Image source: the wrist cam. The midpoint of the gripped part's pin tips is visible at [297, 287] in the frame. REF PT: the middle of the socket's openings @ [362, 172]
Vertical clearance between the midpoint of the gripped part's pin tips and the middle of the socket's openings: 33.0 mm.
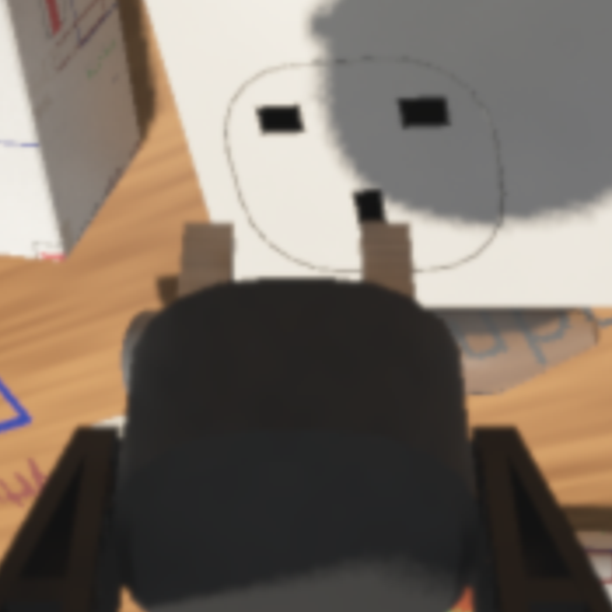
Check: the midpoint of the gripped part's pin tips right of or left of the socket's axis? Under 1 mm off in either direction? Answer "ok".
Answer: left
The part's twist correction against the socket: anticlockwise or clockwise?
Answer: The twist correction is anticlockwise.
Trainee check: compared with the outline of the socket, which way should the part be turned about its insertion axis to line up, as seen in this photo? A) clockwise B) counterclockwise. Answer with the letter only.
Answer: B
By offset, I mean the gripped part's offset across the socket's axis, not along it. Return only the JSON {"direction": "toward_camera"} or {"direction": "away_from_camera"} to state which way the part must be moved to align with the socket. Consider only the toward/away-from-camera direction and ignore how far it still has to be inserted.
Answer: {"direction": "away_from_camera"}
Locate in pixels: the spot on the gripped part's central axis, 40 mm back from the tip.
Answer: [296, 531]
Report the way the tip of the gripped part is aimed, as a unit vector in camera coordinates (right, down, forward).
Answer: [0.00, -0.75, 0.66]
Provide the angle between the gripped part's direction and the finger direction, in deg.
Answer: 0°
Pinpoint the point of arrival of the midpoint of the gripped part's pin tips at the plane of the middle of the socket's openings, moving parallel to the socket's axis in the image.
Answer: [358, 154]
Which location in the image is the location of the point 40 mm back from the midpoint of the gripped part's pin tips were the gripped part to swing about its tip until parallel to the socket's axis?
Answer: [198, 502]
